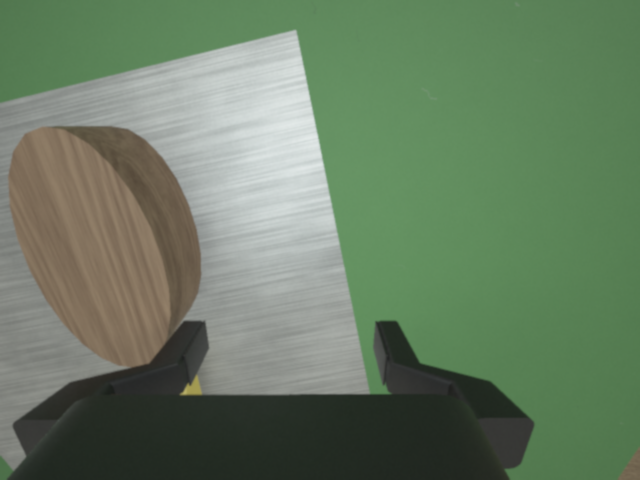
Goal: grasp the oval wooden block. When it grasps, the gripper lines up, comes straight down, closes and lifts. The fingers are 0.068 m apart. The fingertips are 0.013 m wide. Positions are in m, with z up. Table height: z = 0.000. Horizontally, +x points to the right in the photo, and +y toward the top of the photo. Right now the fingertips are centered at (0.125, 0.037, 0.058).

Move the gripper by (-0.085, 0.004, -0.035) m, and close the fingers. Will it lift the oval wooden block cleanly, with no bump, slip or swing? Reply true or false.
true
